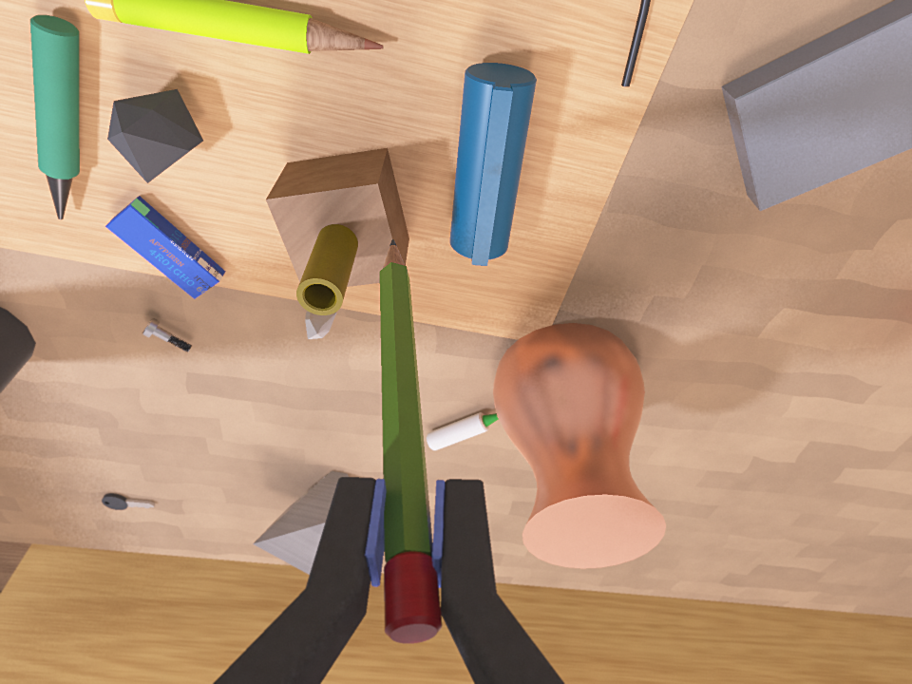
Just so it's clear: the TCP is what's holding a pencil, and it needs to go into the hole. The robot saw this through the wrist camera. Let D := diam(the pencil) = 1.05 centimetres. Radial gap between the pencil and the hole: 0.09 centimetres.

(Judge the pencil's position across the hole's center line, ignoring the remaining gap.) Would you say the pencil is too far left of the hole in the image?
No
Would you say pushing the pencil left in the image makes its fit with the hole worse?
No
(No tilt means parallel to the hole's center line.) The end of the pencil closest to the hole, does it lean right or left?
It leans left.
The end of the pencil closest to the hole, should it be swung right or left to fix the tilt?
It should be swung right.
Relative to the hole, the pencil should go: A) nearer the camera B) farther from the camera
B
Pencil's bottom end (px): (392, 240)
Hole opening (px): (319, 297)
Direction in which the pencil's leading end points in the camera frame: [-0.11, -0.66, 0.74]
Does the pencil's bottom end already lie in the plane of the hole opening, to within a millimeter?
Yes
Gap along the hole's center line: 0.2 mm
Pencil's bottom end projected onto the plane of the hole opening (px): (393, 240)
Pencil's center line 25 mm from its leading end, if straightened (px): (385, 280)
